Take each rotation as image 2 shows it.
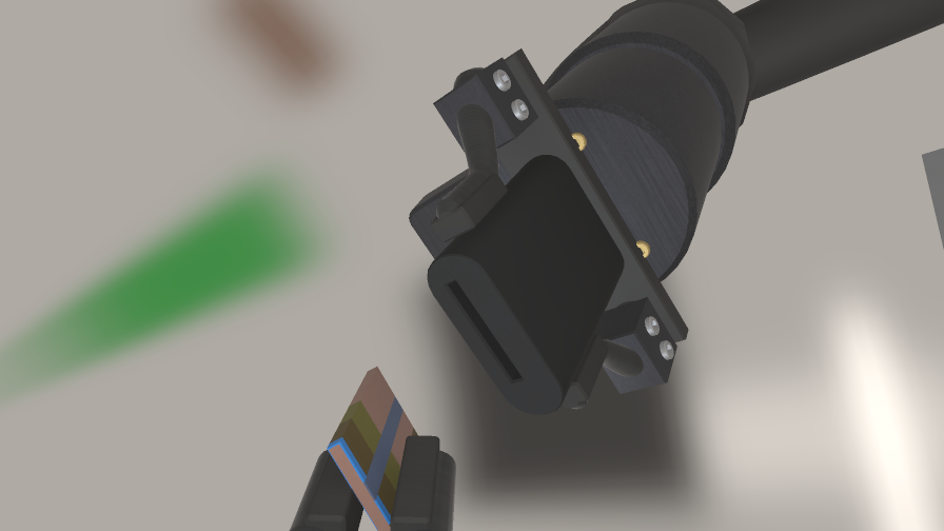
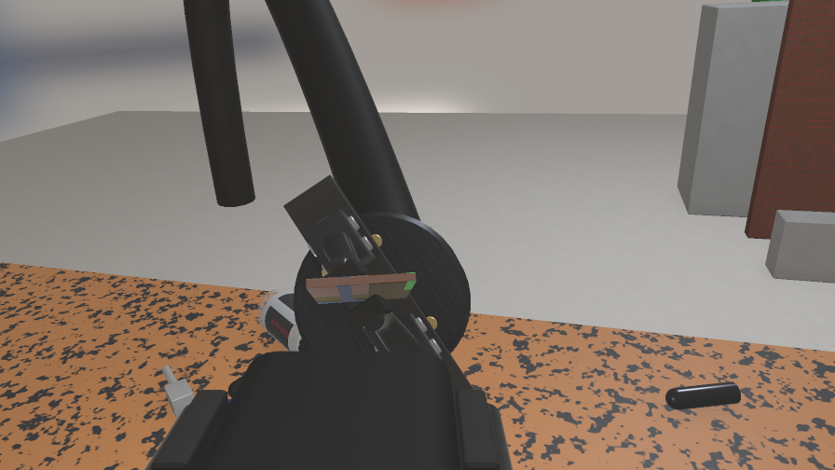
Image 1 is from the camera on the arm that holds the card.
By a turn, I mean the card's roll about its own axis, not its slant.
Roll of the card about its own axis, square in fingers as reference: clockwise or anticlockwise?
Clockwise
